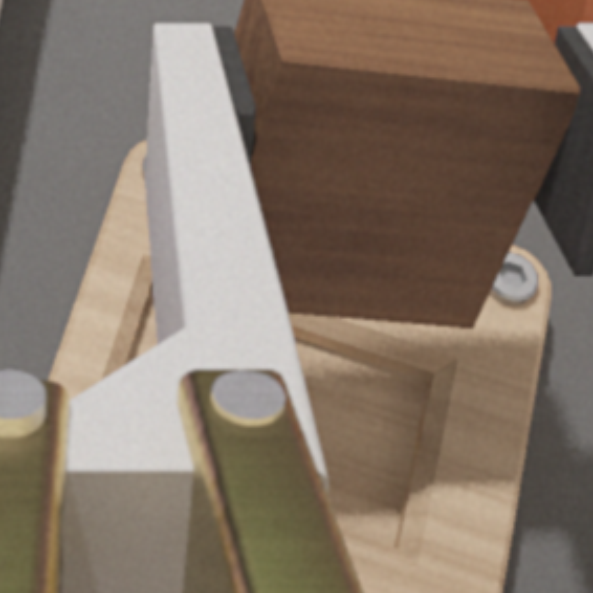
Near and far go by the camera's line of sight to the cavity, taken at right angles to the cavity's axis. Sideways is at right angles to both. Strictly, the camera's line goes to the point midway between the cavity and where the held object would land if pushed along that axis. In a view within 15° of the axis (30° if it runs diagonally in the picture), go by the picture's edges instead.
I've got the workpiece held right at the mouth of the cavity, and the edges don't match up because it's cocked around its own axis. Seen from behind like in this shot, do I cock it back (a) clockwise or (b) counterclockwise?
a
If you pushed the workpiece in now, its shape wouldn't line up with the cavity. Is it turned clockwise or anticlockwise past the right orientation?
It's turned anticlockwise past it.
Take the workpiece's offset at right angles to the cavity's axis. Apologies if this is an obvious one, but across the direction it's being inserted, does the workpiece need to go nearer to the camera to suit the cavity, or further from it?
nearer
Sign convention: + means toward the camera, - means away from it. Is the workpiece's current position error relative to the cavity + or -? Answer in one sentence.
The error is -.
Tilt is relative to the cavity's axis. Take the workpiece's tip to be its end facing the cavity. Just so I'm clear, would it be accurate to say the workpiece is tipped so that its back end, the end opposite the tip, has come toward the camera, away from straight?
No
